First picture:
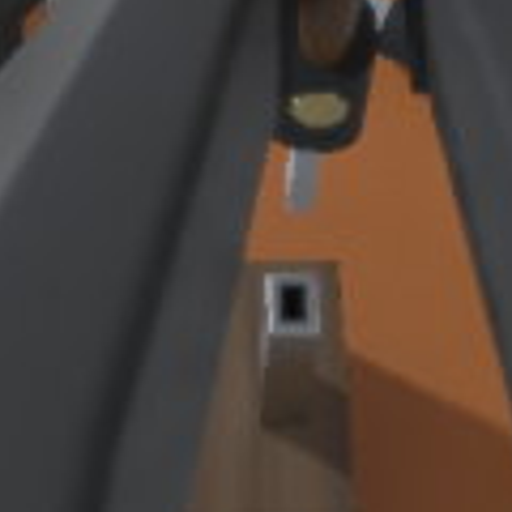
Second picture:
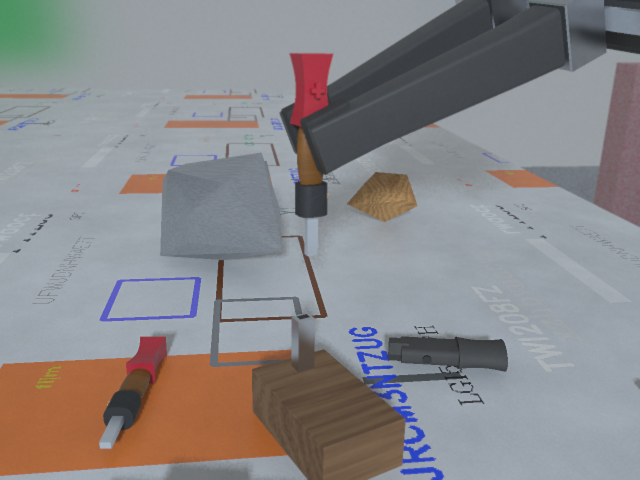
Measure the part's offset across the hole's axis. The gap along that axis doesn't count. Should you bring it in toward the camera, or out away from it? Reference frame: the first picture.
Out away from it
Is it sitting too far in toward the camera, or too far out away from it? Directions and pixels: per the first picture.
Too far in toward the camera
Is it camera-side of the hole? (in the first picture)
Yes.
